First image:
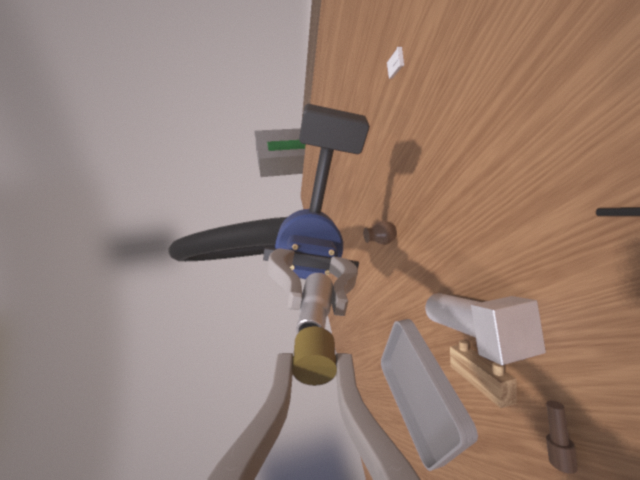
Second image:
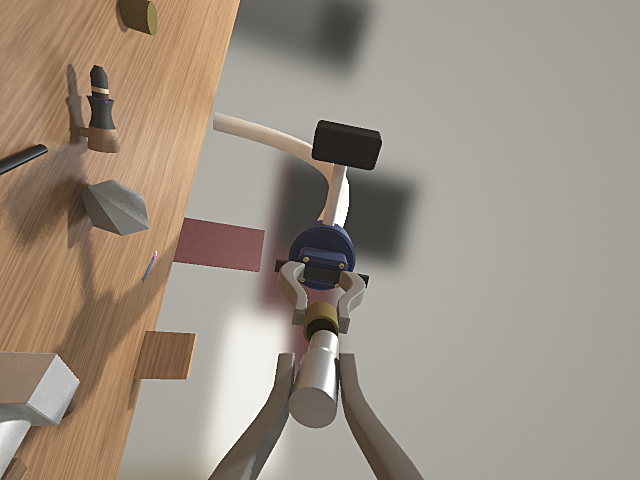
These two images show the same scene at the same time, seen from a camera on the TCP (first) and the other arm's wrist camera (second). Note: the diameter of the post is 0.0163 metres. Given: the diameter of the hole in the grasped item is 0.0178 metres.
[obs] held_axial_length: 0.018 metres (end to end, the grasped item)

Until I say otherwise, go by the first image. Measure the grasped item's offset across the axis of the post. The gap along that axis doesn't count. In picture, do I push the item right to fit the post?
No

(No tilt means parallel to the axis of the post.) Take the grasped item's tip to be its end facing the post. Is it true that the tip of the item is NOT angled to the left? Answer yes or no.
no

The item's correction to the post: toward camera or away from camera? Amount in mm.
Away from camera, 1.6 mm.

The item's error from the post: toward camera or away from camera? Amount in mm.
Toward camera, 1.6 mm.

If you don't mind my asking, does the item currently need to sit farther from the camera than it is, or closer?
farther
